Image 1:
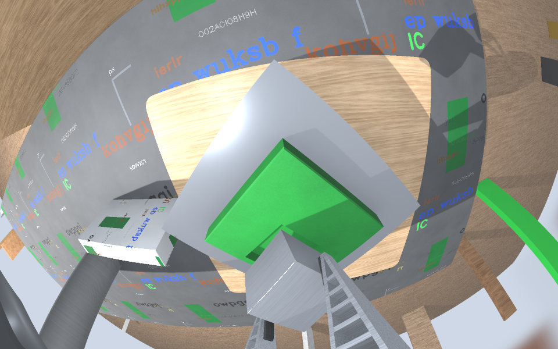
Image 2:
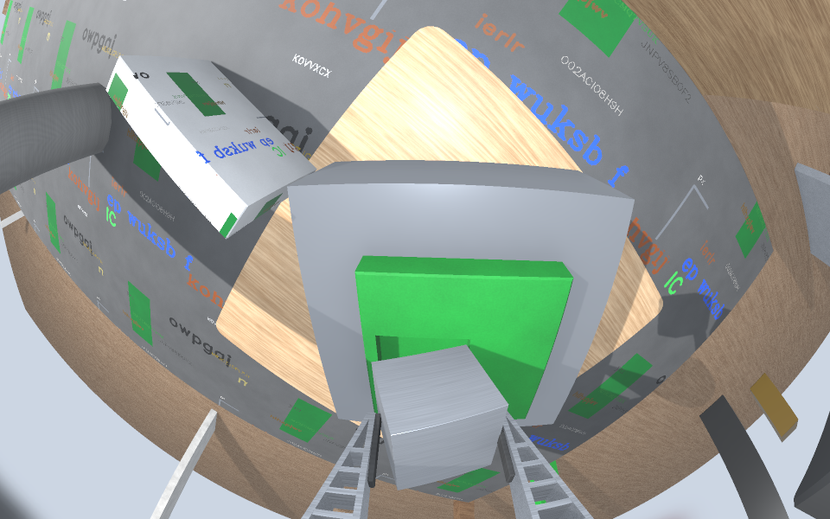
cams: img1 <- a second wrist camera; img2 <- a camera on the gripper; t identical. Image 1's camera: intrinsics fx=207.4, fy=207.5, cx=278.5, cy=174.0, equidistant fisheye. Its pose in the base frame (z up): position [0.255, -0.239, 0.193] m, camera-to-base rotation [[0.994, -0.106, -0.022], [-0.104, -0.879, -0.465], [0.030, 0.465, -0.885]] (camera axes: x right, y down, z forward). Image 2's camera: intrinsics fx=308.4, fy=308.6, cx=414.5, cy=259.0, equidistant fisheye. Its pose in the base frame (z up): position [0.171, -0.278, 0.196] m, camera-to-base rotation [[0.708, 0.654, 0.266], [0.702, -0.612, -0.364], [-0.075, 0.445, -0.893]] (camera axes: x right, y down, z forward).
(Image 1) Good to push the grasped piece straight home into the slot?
Not yet. Swing the grasped piece's rear end 10° to the left and 18° further from the camera, pivoting on its leading end. Then push it straight in.
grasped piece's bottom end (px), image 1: [286, 266]
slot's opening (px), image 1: [285, 254]
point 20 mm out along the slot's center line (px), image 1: [286, 274]
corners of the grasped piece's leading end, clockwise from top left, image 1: [280, 229], [326, 256], [290, 295], [244, 274]
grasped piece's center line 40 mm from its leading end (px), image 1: [300, 302]
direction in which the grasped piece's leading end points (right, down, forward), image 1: [-0.17, -0.15, 0.97]
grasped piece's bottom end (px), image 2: [420, 388]
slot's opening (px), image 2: [422, 370]
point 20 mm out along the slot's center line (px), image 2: [419, 400]
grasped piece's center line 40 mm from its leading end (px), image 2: [449, 453]
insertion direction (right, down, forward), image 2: [0.08, -0.44, 0.89]
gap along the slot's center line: 11.9 mm
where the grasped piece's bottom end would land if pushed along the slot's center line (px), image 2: [422, 370]
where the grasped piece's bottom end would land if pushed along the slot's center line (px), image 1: [285, 254]

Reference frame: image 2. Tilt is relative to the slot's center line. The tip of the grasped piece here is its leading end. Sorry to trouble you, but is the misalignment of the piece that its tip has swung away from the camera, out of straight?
Yes

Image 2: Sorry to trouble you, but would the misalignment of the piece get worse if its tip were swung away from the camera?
Yes
